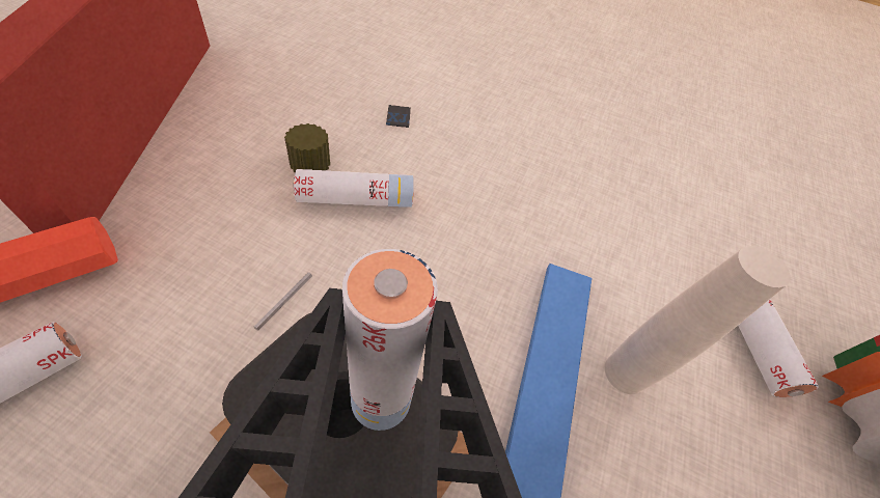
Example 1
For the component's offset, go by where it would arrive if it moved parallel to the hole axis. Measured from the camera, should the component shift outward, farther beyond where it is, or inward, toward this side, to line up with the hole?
Outward
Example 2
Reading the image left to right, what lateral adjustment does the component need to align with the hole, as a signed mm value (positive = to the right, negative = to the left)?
-12.4 mm
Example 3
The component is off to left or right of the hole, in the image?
Right
